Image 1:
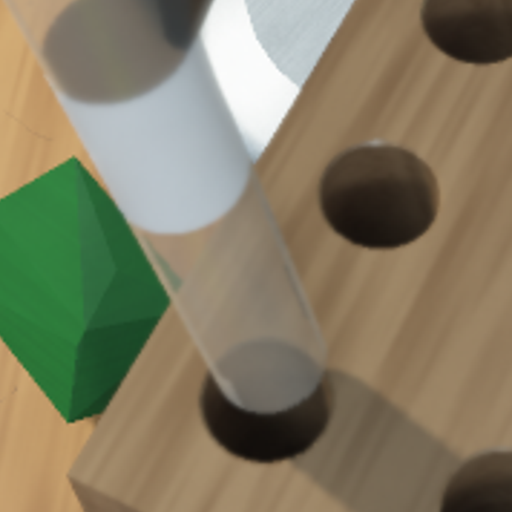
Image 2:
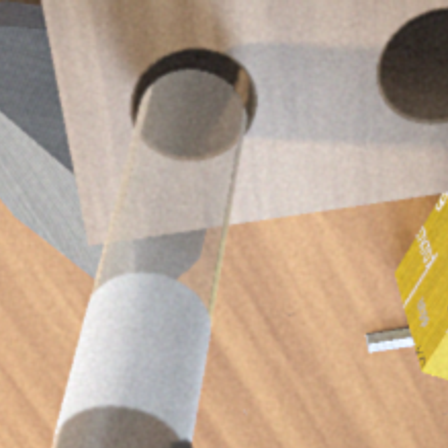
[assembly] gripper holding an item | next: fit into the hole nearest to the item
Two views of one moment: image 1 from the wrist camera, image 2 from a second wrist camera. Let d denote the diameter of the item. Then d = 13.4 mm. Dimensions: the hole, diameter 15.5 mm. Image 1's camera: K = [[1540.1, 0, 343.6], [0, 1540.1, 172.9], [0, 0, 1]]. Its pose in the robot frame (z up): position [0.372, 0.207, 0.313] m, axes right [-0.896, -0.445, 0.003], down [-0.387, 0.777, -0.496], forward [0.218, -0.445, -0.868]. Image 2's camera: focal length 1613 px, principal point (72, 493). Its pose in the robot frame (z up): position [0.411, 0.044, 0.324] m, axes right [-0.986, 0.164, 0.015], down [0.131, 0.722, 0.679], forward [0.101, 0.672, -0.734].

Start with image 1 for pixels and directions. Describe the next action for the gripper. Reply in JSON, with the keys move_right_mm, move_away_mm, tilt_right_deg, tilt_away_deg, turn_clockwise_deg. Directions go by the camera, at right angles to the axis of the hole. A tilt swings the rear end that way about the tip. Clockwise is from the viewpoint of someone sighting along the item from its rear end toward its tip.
{"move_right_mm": -1.1, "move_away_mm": -2.0, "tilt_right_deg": 10, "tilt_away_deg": -5, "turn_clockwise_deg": 0}
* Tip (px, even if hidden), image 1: (272, 364)
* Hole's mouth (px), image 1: (267, 399)
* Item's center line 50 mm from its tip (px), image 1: (155, 119)
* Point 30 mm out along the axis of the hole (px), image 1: (255, 292)
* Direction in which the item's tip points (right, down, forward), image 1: [0.18, 0.55, 0.82]
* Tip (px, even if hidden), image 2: (193, 113)
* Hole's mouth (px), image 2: (193, 105)
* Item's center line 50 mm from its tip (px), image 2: (136, 378)
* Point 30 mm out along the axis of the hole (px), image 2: (211, 238)
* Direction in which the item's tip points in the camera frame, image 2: [0.17, -0.71, 0.69]
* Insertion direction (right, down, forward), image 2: [-0.01, -0.68, 0.73]
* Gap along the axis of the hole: 5.9 mm
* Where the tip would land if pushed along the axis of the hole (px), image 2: (190, 90)
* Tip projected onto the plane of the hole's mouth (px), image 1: (274, 383)
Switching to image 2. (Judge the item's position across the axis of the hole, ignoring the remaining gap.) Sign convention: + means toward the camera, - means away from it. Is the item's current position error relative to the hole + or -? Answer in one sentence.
The error is +.
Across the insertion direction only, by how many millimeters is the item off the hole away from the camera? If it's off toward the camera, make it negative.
-2.3 mm
